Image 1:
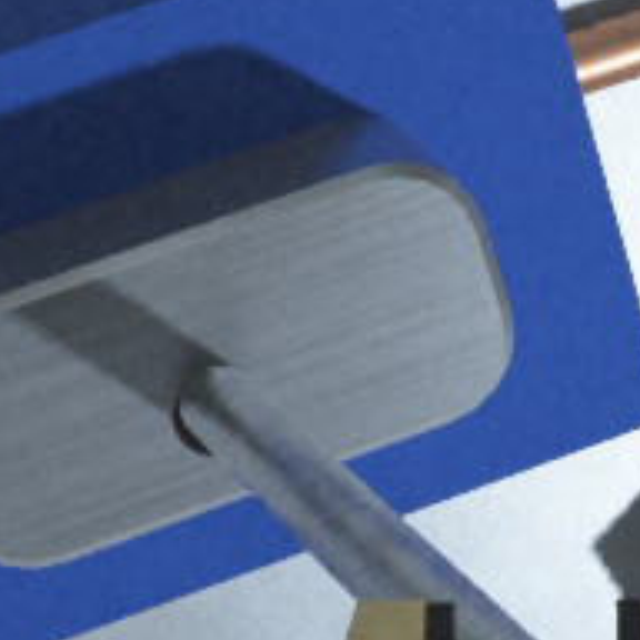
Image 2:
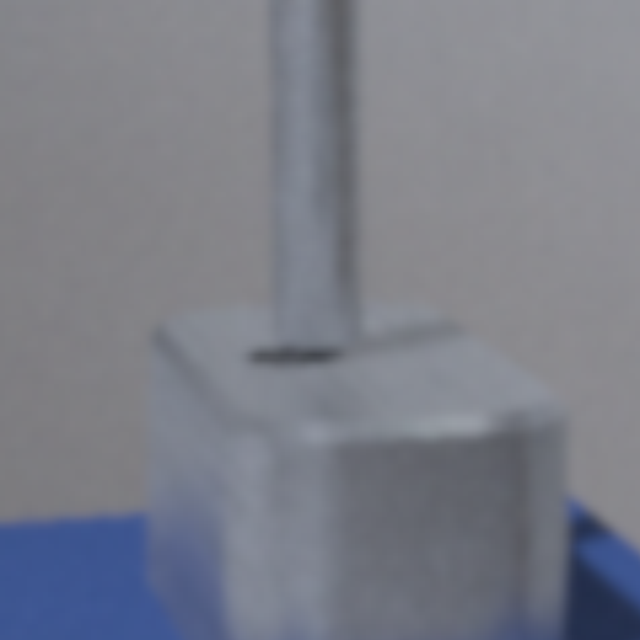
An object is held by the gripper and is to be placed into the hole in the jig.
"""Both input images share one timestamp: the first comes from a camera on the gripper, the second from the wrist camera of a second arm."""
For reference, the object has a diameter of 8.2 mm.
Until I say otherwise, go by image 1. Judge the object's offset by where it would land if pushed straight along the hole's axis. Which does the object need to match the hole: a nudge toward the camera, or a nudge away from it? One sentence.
It needs a nudge away from the camera.

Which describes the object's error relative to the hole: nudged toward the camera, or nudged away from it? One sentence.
It's nudged toward the camera.

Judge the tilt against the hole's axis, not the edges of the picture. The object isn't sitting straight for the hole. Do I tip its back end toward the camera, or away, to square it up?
Toward

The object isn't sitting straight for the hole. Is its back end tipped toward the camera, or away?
Away

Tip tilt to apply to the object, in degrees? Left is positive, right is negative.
-10°

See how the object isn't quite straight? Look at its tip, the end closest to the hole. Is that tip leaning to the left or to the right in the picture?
Left
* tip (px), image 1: [217, 403]
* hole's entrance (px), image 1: [215, 415]
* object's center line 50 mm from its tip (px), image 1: [388, 567]
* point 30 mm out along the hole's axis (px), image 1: [253, 513]
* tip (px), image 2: [317, 333]
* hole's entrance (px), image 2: [294, 355]
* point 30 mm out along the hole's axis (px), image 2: [299, 41]
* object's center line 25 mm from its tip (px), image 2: [315, 81]
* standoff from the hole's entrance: 2.1 mm
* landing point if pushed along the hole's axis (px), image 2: [317, 355]
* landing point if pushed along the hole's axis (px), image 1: [215, 397]

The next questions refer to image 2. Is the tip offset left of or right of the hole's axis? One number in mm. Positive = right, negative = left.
2.0
